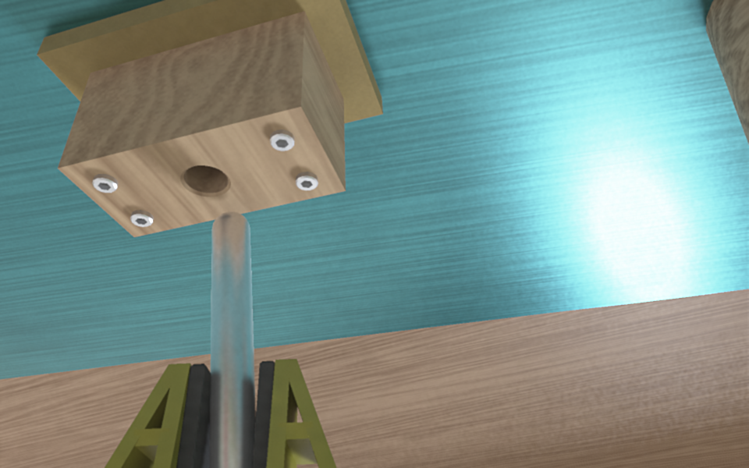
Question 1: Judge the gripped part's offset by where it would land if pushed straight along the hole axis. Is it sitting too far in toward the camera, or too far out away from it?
Too far out away from it

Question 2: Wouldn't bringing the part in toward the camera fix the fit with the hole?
Yes

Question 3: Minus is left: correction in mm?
-5.2 mm

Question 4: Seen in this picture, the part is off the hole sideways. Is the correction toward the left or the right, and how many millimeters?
Toward the left, 5.2 mm

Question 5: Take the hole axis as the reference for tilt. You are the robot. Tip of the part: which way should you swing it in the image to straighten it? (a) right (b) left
a

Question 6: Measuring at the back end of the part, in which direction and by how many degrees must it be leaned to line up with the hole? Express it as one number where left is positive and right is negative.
+6°
